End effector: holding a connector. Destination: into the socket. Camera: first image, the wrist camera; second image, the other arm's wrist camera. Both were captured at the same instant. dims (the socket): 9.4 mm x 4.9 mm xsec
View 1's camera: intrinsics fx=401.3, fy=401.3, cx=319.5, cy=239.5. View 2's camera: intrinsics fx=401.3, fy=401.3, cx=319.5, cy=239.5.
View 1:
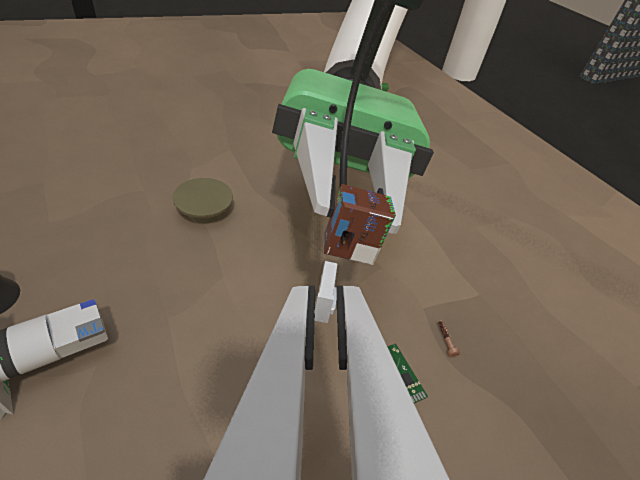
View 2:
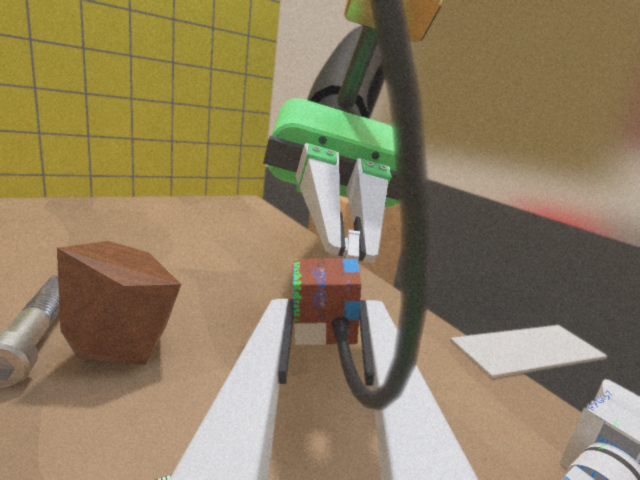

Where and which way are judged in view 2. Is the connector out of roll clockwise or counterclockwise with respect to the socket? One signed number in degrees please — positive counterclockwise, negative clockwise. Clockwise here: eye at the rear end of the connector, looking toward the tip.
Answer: 6
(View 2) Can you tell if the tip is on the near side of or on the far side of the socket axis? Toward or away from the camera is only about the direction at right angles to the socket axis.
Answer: far side
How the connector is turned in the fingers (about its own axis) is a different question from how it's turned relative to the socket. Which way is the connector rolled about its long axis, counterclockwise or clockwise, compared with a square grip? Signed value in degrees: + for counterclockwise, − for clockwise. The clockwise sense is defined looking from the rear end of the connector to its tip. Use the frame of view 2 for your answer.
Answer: -10
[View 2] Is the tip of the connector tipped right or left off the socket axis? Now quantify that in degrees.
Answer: left, 6 degrees
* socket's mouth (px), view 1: [345, 241]
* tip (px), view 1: [329, 271]
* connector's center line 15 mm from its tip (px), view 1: [324, 300]
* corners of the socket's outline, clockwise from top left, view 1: [343, 230], [355, 233], [347, 251], [336, 248]
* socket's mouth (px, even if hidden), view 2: [337, 293]
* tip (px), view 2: [351, 264]
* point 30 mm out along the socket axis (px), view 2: [334, 250]
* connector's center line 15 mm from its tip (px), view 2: [352, 246]
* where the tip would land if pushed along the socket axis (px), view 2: [356, 295]
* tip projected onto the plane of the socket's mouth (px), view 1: [328, 238]
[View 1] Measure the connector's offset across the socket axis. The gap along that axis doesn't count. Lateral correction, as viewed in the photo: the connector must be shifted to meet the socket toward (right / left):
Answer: Right
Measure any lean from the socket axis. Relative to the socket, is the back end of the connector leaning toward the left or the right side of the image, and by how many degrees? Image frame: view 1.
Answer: Toward the left side, 6 degrees
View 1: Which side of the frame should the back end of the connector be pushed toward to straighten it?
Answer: Right
